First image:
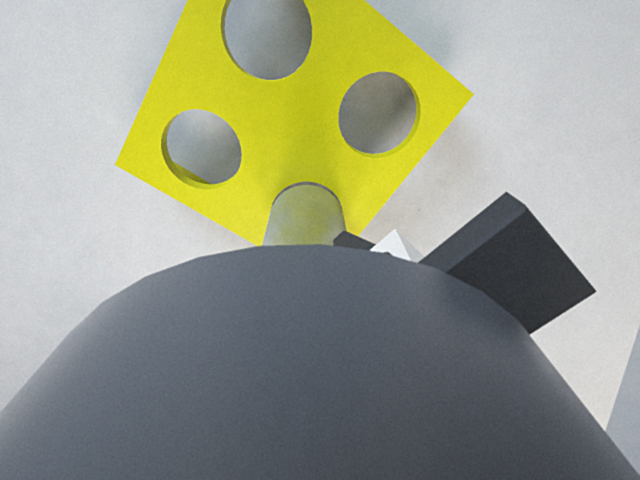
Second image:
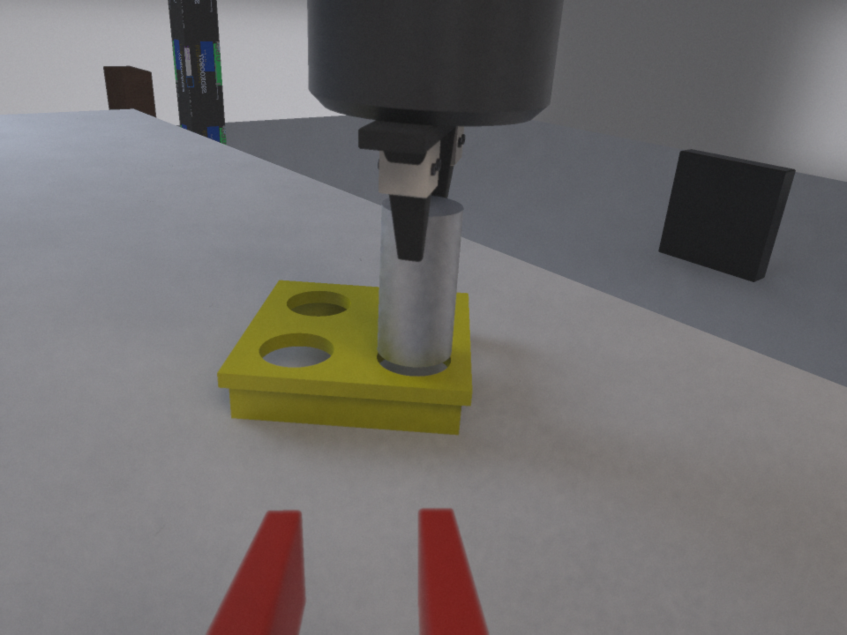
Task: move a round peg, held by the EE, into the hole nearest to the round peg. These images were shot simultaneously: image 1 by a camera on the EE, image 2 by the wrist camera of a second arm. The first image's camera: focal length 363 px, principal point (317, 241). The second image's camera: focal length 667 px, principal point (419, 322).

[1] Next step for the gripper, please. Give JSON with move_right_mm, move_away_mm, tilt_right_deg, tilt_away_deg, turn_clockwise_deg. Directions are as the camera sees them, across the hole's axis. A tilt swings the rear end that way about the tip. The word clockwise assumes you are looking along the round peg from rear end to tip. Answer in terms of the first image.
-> {"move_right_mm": 0.0, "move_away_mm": 0.0, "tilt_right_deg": 0, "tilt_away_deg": 0, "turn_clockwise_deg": 0}
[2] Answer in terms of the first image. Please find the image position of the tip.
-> (306, 220)
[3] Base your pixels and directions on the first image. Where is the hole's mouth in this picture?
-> (306, 216)
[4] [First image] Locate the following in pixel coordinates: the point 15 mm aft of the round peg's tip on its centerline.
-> (306, 236)
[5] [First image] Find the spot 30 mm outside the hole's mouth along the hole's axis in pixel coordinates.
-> (306, 250)
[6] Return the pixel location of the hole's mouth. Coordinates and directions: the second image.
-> (413, 357)
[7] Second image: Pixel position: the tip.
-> (414, 349)
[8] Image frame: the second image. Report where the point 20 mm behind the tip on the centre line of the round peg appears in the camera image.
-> (416, 305)
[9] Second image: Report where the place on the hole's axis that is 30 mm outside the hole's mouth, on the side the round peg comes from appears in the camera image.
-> (417, 291)
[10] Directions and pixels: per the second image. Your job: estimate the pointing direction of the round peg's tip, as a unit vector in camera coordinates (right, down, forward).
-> [-0.05, 0.90, 0.42]
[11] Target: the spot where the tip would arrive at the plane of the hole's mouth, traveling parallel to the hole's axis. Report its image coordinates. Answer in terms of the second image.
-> (413, 357)
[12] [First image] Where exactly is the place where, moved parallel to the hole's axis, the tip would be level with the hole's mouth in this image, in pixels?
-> (306, 216)
